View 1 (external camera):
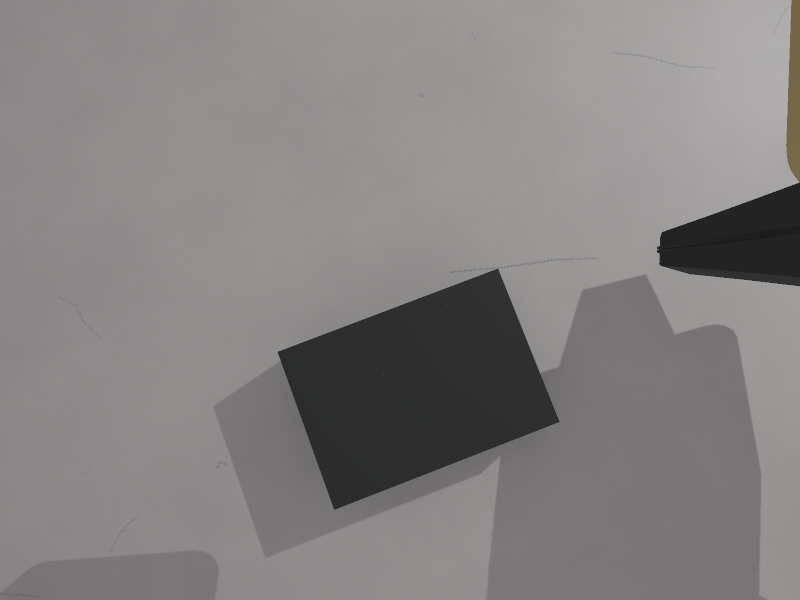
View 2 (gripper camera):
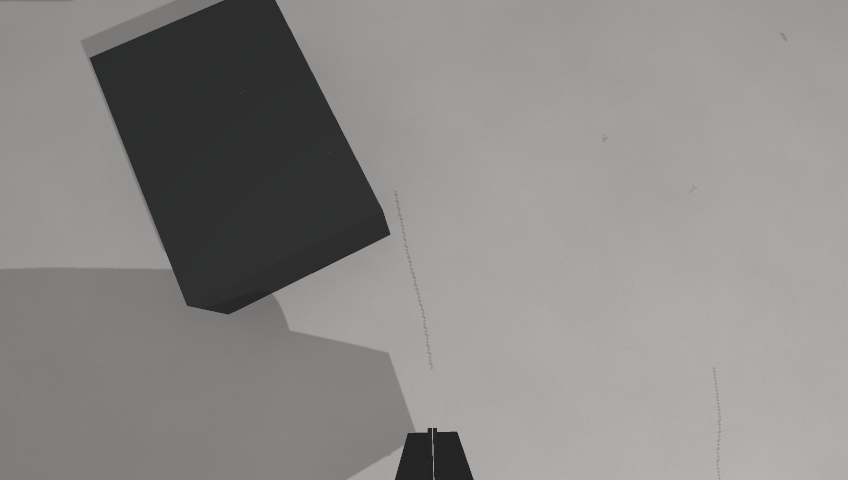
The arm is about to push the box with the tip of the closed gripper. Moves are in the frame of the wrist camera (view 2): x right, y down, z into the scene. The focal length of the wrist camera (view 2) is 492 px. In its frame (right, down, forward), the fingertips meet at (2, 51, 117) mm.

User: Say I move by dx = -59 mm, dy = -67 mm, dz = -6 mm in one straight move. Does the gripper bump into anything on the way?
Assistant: No.
